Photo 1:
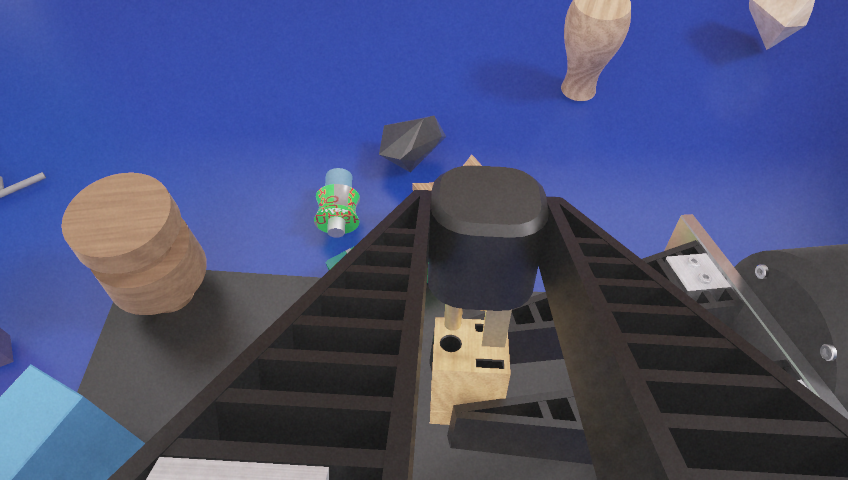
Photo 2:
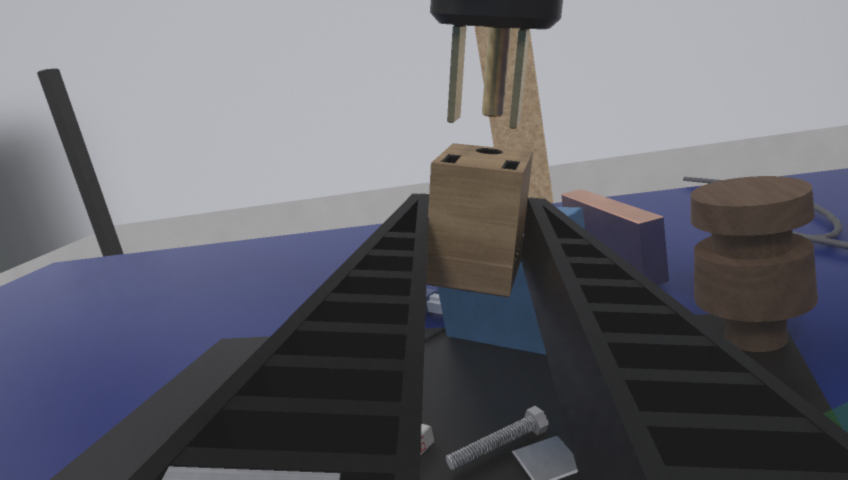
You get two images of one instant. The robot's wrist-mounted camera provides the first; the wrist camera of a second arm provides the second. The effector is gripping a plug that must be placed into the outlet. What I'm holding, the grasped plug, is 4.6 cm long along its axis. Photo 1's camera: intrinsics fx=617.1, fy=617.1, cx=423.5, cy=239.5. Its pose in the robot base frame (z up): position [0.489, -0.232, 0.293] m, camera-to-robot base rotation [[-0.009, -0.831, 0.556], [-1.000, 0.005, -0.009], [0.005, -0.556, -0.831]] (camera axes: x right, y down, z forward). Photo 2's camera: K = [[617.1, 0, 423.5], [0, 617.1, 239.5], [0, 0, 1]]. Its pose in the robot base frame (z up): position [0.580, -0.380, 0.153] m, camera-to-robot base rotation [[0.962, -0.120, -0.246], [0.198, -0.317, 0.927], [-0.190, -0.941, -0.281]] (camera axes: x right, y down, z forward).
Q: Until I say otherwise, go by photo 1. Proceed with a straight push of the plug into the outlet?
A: Yes. It's lined up and straight, so slide it straight in.
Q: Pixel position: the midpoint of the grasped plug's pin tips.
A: (473, 326)
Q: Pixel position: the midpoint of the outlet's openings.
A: (471, 344)
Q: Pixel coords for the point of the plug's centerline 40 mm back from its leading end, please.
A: (487, 215)
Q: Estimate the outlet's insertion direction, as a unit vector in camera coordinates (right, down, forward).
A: [-0.03, 0.74, 0.67]
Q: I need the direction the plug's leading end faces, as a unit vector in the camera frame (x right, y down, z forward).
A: [-0.03, 0.74, 0.67]
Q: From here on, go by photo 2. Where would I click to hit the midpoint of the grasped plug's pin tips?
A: (487, 119)
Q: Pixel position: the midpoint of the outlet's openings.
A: (484, 156)
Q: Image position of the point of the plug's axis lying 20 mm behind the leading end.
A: (496, 20)
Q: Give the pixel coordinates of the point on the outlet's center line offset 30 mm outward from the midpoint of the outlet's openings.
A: (497, 9)
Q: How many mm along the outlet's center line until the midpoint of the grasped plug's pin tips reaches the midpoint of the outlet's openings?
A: 8.0 mm
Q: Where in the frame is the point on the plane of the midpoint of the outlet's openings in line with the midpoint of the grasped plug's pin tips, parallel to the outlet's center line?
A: (484, 156)
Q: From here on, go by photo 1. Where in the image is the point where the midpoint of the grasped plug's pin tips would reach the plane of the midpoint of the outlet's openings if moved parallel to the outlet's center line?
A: (471, 344)
